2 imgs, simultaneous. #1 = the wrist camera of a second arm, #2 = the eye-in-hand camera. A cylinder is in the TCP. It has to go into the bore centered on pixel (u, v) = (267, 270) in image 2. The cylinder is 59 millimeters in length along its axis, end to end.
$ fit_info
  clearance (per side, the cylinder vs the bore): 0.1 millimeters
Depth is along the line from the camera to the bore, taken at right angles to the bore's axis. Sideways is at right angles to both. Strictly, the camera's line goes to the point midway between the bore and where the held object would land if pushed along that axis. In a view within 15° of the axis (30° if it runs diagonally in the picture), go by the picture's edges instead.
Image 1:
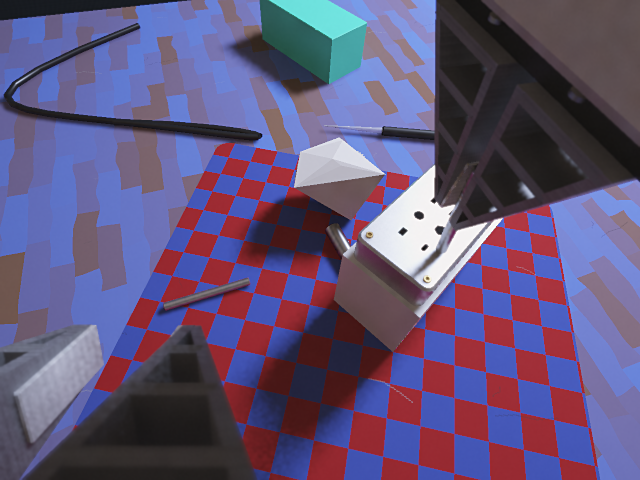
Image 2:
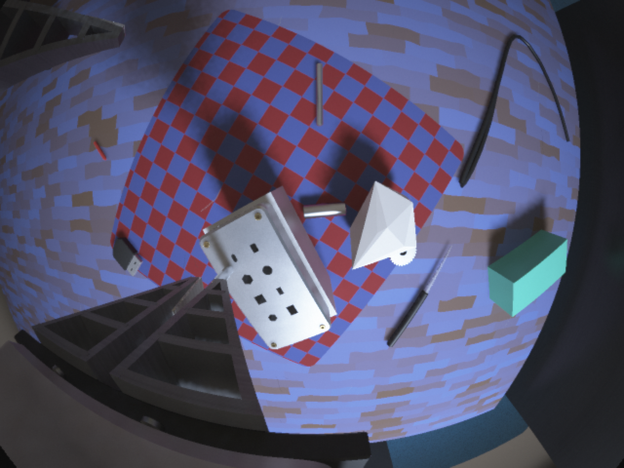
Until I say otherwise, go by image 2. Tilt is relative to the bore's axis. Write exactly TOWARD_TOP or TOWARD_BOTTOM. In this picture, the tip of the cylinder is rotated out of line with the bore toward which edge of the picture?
TOWARD_BOTTOM
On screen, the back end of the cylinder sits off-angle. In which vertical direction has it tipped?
Up
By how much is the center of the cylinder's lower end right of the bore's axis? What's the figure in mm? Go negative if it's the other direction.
-22.8
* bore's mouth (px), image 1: (419, 215)
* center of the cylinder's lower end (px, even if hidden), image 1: (441, 249)
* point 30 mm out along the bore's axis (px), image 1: (436, 177)
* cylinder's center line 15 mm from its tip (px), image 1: (448, 233)
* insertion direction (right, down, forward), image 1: [-0.05, 0.54, 0.84]
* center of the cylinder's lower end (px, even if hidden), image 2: (229, 269)
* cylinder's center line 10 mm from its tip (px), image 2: (224, 275)
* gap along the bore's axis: 0.3 mm
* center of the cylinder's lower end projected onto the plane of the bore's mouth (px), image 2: (229, 269)
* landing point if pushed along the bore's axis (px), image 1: (440, 249)
